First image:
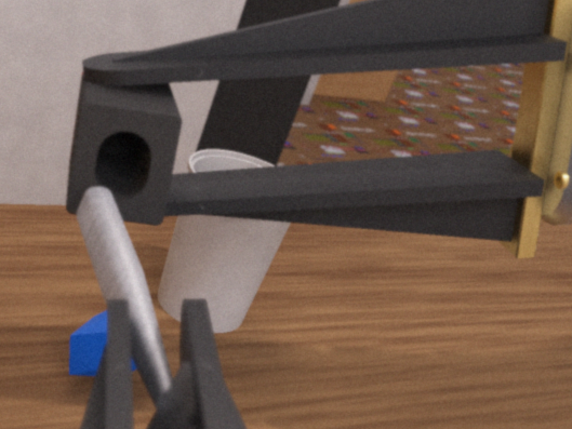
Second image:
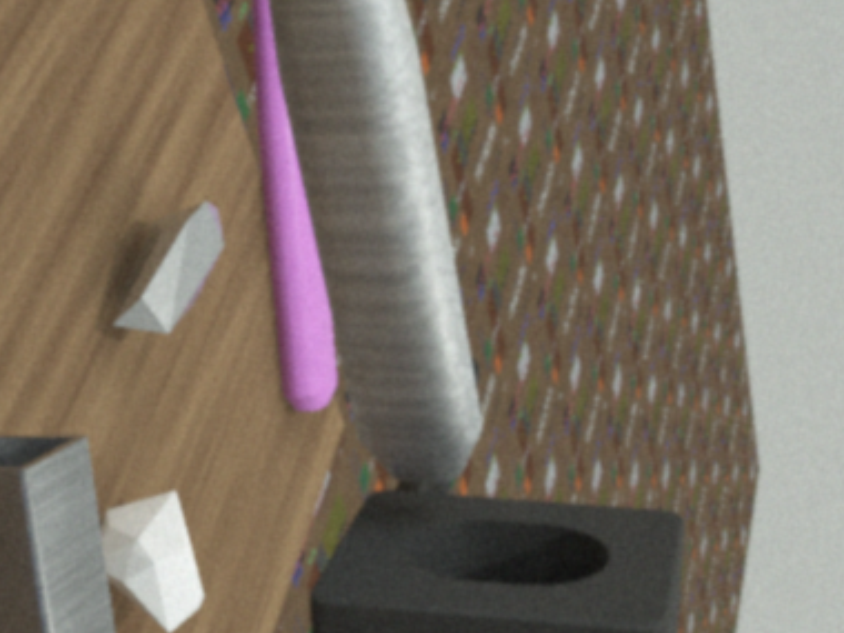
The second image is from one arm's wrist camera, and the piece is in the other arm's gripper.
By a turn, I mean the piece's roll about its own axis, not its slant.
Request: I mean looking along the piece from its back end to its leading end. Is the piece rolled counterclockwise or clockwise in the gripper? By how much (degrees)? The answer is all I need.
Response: 23° clockwise
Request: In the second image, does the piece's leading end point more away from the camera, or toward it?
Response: Away
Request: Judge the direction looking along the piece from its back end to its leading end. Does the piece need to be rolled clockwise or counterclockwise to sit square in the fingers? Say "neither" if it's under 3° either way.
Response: Counterclockwise
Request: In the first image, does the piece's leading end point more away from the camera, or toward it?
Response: Away
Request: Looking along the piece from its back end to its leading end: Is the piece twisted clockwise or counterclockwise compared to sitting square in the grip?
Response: Clockwise
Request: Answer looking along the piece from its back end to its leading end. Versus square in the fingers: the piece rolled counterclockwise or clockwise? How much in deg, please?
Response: 23° clockwise
